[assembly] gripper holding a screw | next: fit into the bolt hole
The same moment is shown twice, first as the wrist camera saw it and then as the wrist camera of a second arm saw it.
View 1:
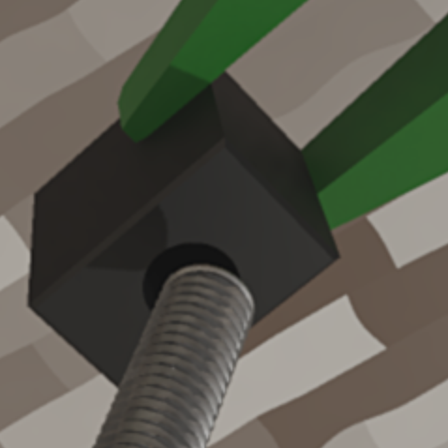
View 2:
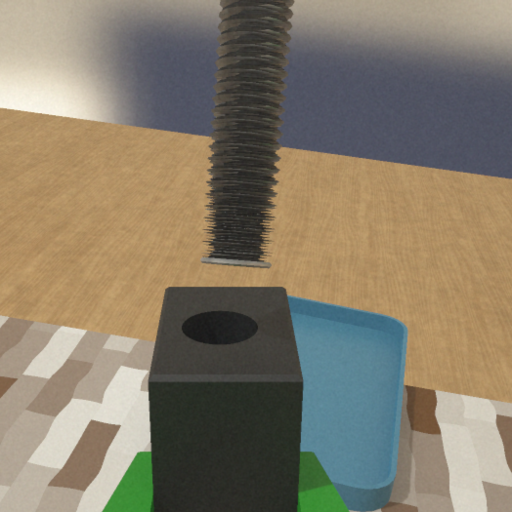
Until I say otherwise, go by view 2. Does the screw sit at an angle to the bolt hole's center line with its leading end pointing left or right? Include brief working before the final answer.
Leading end at (235, 265)
30 mm back along its center line: (253, 42)
If it were straight, that would be at (237, 32)
The difference has a component of 18.7 px right
At about 7.92 px/mm, that's 18.7 / 7.92 = 2.4 mm
Its back end leans asin(2.4 / 30) = 5° that way, so its leading end points left
Answer: left
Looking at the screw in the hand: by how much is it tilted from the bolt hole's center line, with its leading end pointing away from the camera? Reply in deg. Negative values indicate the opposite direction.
-21
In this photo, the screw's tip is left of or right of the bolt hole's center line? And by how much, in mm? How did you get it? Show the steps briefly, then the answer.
Leading end at (235, 265), bolt hole at (219, 326)
Gap along the axis ≈ 10.9 mm
Pushed straight in, it lands at (235, 337)
Its miss has a component of 15.5 px right
Scale that way ≈ 7.01 px/mm
Offset = 15.5 / 7.01 = 2.2 mm
Answer: 2.2 mm right
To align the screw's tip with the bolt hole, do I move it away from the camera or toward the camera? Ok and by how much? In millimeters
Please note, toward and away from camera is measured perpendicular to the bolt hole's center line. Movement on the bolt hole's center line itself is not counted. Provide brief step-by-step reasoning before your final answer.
View 2: leading end at (235, 265), bolt hole at (219, 326)
View 1: leading end at (209, 300), bolt hole at (191, 286)
Let g be the gap along the axis, d the offset away from view 2's camera, and s the offset to the right in view 2
s ≈ 2.2 mm
In view 2 it looks 8.3 mm out along the axis: 0.9 g + 0.44 d - 0.01 s = 8.3
In view 1 it looks 1.6 mm across the axis (right is positive): -0.83 d - 0.55 s = 1.6
Solving: g = 10.9 mm, d = -3.4 mm
Answer: 3.4 mm away
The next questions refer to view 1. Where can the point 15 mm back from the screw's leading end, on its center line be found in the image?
(171, 393)
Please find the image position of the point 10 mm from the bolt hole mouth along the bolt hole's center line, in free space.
(198, 329)
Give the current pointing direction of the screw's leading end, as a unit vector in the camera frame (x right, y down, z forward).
[0.32, -0.61, 0.73]
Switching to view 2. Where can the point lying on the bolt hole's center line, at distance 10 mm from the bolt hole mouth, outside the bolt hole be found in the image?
(219, 262)
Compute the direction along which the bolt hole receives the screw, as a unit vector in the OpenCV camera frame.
[0.00, 0.92, 0.39]
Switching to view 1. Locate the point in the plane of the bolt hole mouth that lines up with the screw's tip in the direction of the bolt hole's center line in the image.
(201, 255)
